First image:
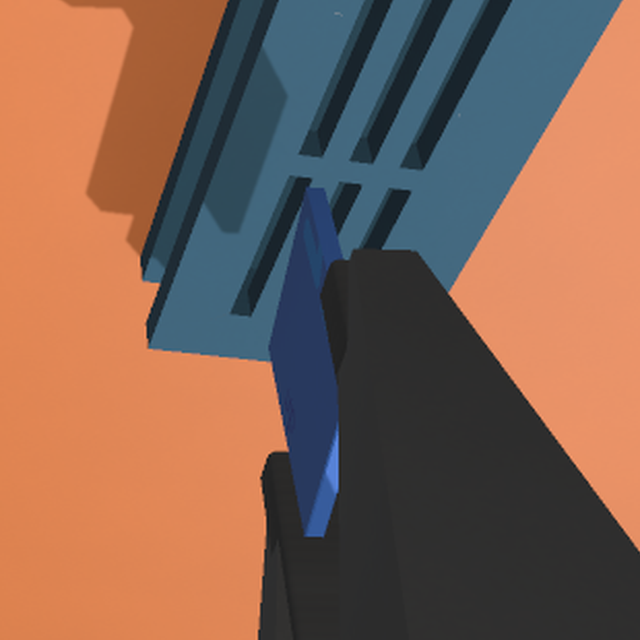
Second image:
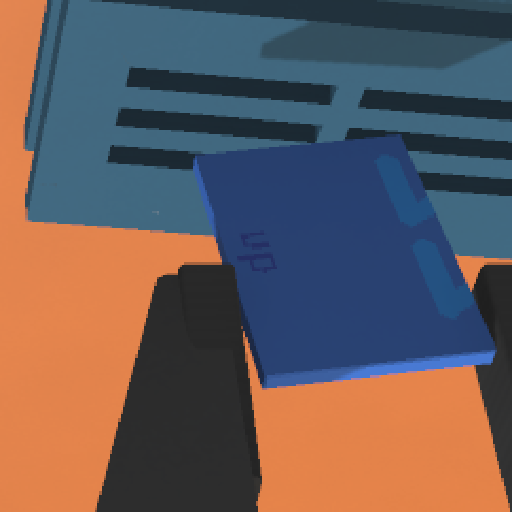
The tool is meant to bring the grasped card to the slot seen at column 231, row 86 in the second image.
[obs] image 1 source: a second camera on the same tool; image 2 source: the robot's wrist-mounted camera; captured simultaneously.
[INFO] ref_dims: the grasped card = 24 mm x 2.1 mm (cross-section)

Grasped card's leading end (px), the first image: (294, 270)
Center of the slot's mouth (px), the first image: (269, 249)
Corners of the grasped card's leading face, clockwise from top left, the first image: (305, 186), (324, 186), (284, 347), (268, 346)
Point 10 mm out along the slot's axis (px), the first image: (278, 307)
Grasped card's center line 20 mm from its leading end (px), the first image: (320, 383)
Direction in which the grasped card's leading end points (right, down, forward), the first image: [0.01, -0.70, 0.72]
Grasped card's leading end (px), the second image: (296, 150)
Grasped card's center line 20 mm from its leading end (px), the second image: (346, 281)
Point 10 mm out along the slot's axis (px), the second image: (240, 146)
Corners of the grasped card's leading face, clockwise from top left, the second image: (194, 153), (399, 133), (395, 146), (192, 167)
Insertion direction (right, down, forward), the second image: [0.00, -0.79, 0.62]
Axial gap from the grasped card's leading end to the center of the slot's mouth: 10 mm
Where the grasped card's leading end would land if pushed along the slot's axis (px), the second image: (285, 90)
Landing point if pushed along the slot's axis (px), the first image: (284, 212)
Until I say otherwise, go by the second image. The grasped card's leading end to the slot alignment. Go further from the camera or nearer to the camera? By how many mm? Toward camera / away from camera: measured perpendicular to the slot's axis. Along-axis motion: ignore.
2 mm nearer
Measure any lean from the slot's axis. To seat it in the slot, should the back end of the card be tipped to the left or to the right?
left
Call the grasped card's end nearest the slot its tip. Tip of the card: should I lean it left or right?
Right.
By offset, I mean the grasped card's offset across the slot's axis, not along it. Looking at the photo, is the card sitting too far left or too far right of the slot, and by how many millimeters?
Too far right, 6 mm
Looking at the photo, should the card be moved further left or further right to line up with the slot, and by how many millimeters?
Further left, 6 mm
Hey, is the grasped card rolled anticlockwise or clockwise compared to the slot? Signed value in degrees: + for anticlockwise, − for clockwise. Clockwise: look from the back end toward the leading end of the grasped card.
7
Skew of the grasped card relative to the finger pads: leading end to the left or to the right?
Left
